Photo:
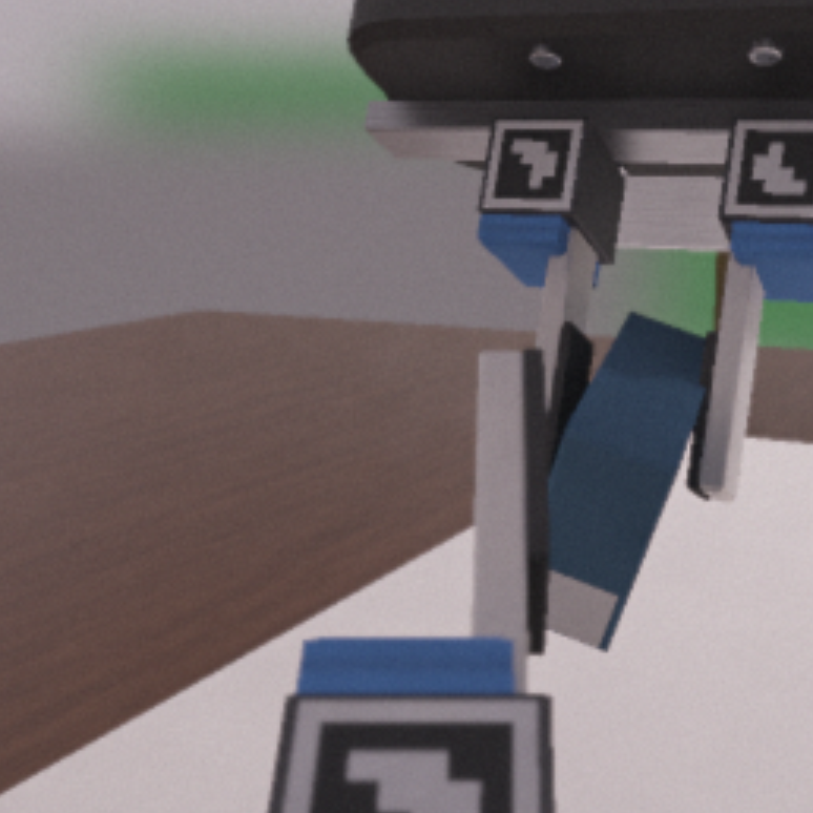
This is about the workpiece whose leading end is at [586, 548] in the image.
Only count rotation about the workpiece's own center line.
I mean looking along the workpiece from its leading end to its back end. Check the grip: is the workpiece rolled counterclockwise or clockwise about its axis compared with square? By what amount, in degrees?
18.8° clockwise
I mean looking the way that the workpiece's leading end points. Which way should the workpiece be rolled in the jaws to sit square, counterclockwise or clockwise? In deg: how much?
18.8° clockwise
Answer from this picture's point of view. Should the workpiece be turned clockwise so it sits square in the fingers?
no
